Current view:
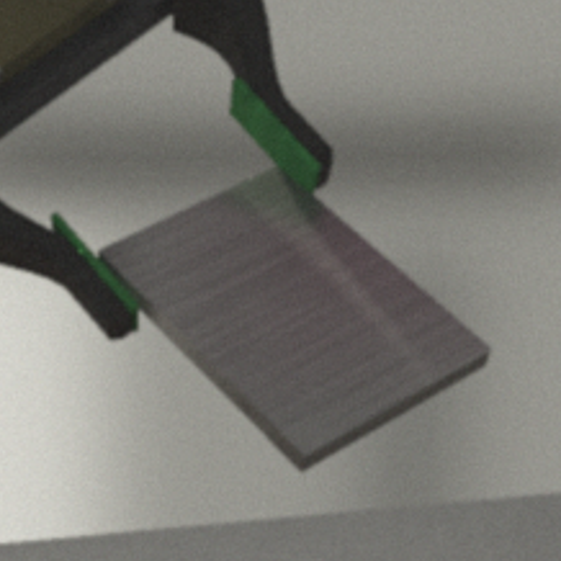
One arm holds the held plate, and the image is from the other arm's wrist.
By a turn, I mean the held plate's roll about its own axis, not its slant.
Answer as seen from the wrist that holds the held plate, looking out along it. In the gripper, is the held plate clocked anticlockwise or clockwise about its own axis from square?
Anticlockwise
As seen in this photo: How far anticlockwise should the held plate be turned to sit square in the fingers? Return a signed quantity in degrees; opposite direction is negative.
15
